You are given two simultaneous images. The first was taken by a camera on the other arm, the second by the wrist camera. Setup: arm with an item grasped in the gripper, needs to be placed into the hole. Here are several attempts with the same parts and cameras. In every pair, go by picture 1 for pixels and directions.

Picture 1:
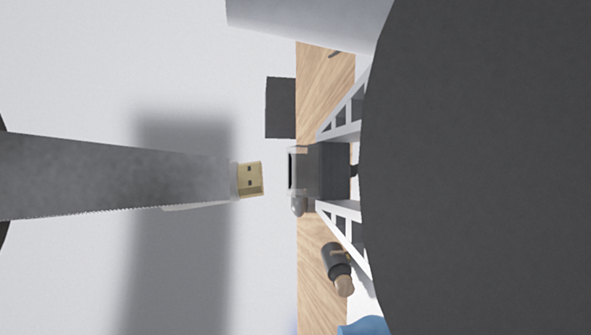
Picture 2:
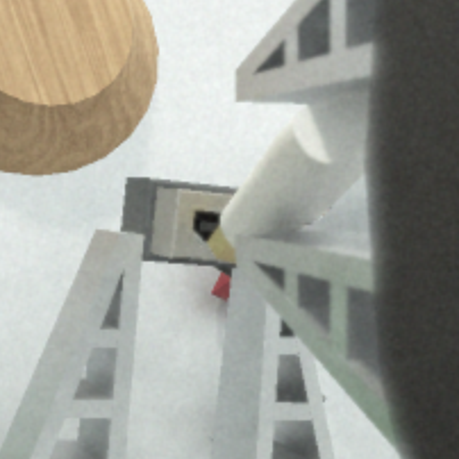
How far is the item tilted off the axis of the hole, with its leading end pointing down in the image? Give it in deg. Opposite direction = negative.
-9
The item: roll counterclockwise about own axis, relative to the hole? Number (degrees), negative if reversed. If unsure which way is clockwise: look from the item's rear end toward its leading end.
30
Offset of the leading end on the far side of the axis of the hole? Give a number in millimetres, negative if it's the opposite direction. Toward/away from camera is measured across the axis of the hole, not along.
-0.5
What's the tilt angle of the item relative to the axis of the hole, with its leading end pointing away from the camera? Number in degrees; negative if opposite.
-23

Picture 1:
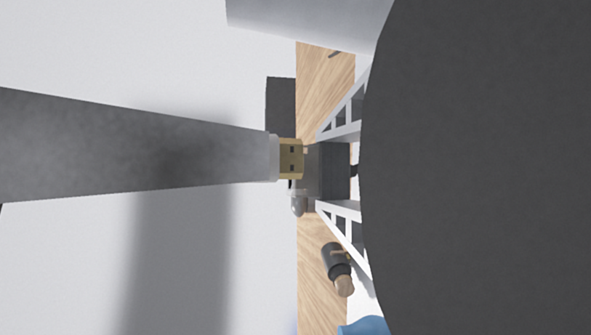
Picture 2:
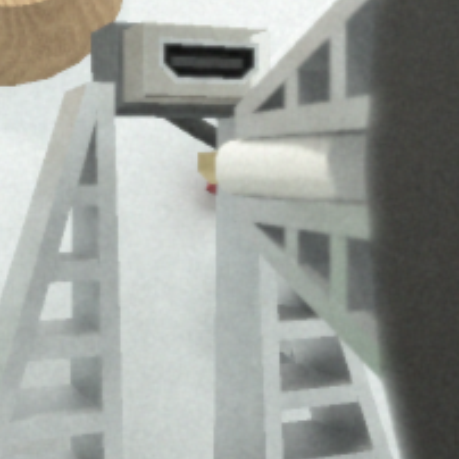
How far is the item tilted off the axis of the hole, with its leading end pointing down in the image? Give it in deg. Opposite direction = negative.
0
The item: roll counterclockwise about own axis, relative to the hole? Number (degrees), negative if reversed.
0
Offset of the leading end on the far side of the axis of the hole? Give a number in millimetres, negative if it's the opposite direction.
-15.5
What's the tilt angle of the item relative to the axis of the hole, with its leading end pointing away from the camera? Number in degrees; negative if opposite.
0

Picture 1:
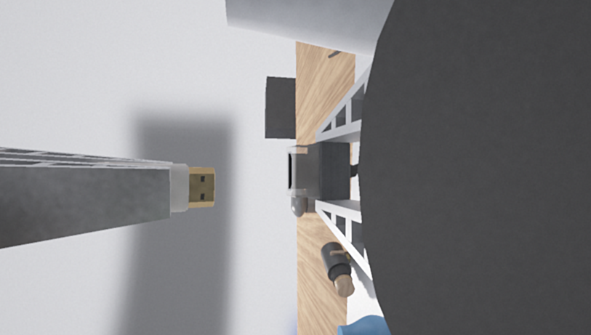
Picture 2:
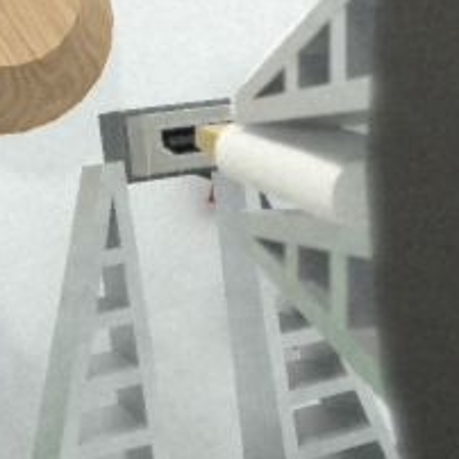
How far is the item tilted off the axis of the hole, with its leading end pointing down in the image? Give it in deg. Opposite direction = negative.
0
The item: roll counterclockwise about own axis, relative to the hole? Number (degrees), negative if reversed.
-2
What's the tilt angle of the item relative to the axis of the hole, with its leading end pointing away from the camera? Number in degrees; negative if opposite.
11

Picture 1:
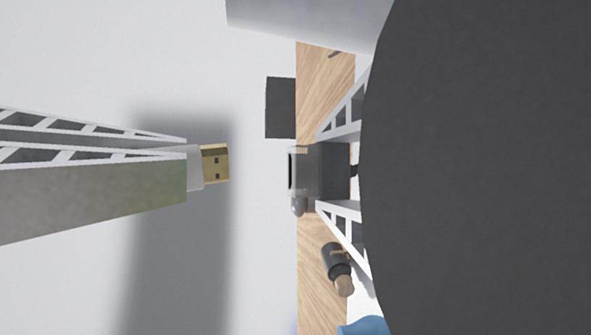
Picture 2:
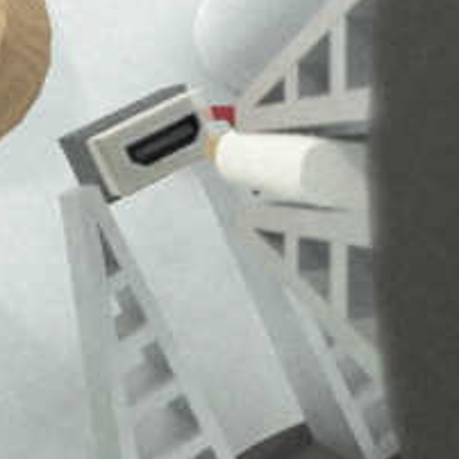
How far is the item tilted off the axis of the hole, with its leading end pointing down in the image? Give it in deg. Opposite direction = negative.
-8
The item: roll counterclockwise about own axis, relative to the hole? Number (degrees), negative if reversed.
-30
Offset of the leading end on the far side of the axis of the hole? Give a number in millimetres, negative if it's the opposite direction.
-4.3
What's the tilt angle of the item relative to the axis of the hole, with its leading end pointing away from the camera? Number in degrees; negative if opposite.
1

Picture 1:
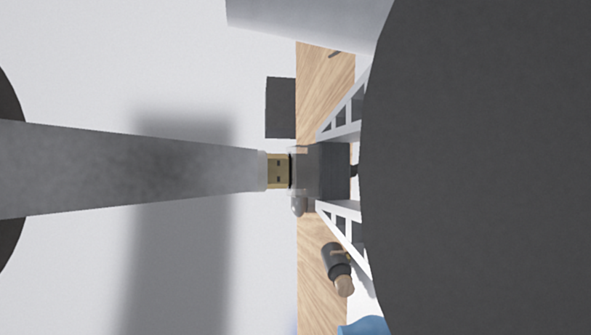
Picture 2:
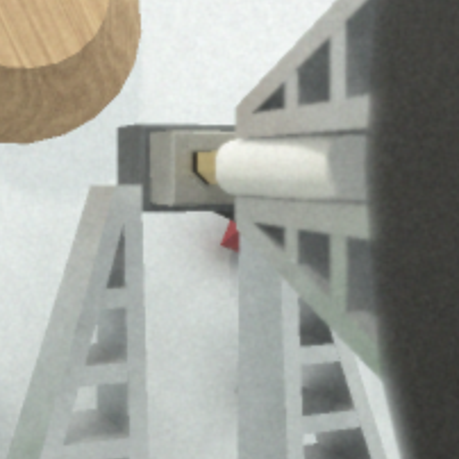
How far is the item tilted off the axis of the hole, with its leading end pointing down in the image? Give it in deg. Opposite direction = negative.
0
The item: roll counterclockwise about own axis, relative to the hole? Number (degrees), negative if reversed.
0
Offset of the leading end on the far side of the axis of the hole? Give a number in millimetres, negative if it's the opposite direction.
0.0
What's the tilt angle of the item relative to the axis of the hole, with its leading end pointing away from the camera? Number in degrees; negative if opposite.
0
